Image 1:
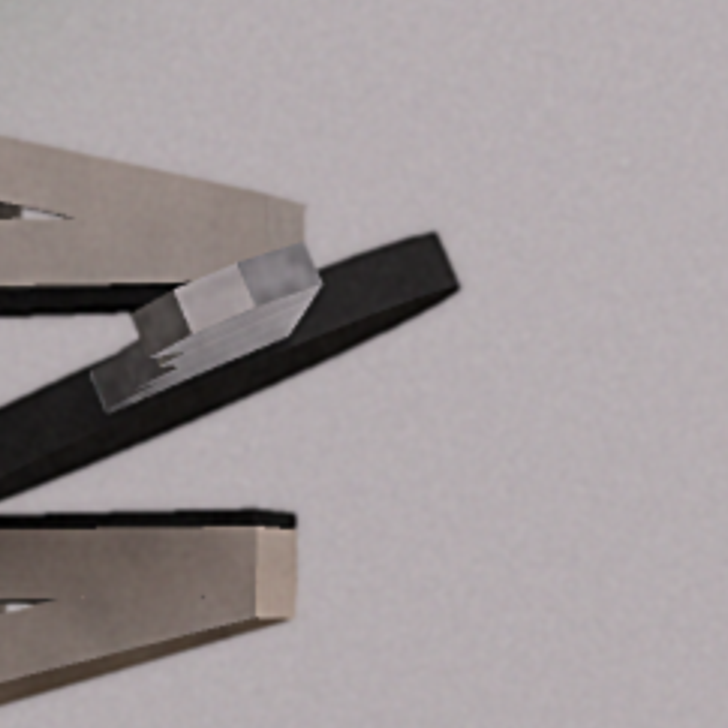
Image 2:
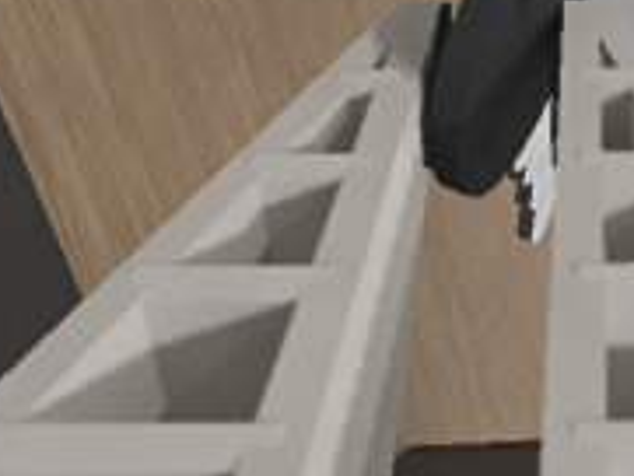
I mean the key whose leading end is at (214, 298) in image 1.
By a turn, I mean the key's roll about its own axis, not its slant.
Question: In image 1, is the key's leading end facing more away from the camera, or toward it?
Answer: toward
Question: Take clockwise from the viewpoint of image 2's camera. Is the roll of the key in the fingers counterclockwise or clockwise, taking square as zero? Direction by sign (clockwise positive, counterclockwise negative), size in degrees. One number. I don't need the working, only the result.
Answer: 24
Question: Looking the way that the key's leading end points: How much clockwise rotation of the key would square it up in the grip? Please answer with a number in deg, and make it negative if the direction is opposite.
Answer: -24
